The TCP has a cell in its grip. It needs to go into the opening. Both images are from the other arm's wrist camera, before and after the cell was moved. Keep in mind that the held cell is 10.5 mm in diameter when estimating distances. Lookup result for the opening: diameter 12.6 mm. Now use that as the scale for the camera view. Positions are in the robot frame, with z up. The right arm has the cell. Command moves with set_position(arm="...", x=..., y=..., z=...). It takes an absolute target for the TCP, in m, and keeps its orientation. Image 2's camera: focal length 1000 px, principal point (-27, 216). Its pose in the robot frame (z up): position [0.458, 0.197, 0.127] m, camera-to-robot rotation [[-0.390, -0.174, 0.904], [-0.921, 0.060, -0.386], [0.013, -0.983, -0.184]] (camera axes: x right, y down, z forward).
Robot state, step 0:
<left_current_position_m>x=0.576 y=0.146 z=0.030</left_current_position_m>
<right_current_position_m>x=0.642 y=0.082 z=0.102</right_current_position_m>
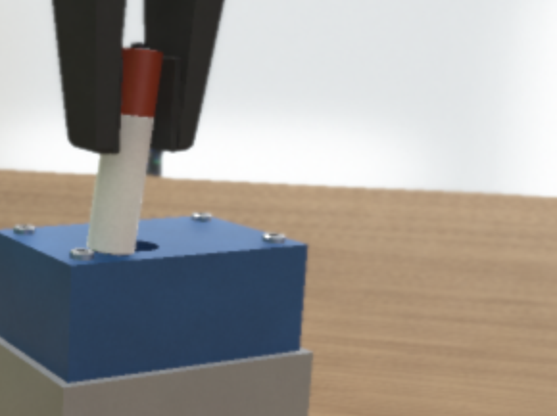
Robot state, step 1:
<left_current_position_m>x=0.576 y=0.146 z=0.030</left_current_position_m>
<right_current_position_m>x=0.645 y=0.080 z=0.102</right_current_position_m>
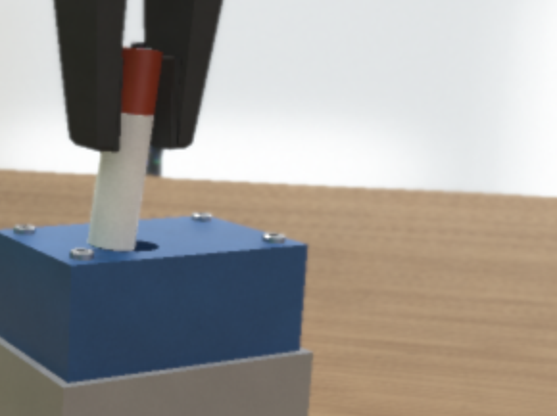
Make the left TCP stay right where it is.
set_position(arm="left", x=0.576, y=0.146, z=0.030)
